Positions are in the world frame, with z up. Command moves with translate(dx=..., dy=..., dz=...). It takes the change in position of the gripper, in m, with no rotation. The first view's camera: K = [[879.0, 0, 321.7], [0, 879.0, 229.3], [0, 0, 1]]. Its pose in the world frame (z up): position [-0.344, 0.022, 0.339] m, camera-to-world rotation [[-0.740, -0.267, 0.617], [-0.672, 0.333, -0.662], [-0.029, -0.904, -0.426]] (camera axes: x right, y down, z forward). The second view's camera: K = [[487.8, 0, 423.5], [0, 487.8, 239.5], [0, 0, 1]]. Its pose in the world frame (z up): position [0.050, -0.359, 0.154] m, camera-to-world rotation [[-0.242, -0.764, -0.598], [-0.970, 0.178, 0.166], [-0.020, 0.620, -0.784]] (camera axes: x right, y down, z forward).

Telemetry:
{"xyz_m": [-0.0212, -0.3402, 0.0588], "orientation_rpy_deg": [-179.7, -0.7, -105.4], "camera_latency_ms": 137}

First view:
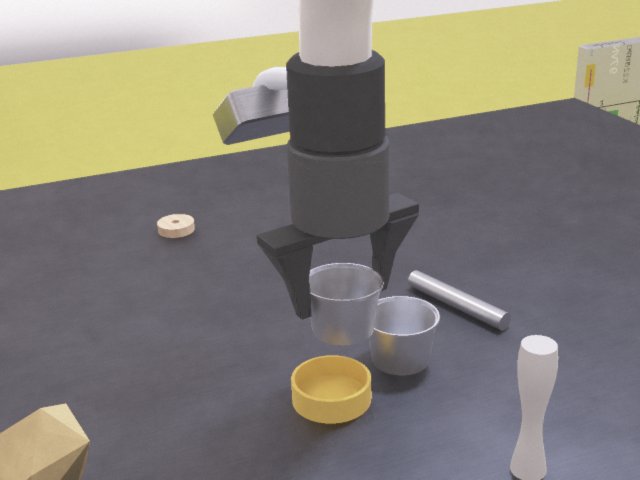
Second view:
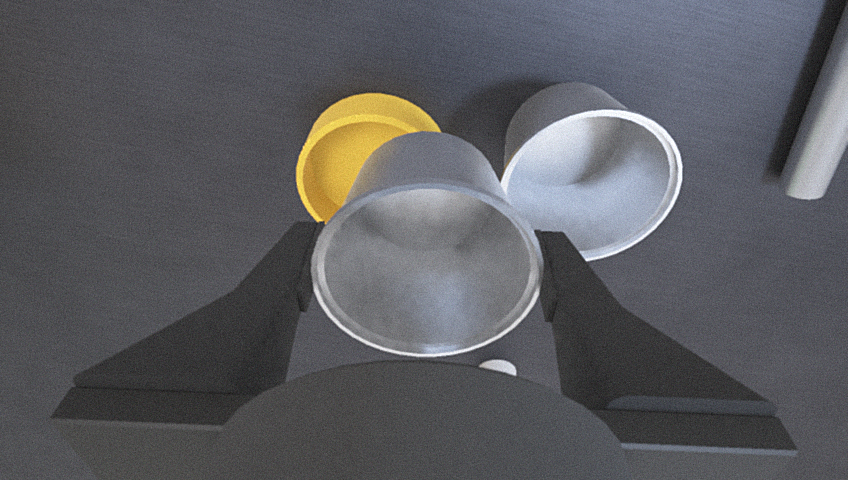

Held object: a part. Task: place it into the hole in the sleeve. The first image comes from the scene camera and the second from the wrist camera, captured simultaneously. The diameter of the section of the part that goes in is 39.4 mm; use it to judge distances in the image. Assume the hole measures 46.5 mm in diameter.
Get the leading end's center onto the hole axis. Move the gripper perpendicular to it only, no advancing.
translate(dx=-0.0070, dy=0.0202, dz=0.0000)
